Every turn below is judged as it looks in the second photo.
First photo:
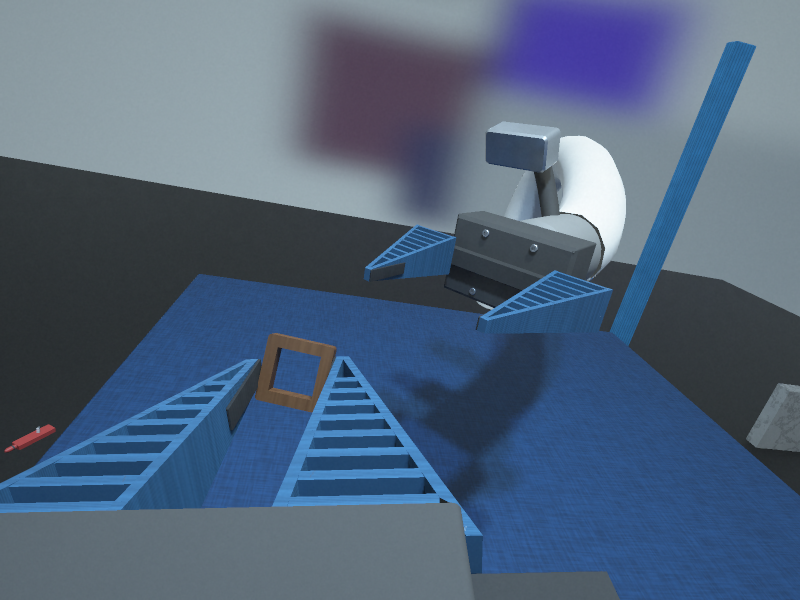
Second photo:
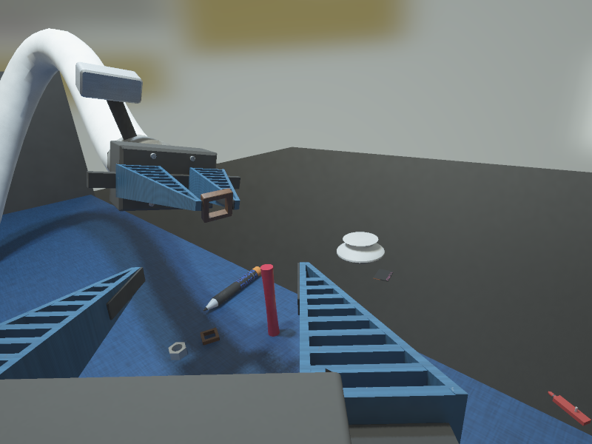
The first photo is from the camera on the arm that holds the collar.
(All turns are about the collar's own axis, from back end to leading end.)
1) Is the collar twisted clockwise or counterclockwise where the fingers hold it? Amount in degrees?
Counterclockwise, 14 degrees
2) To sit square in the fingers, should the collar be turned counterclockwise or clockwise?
Clockwise
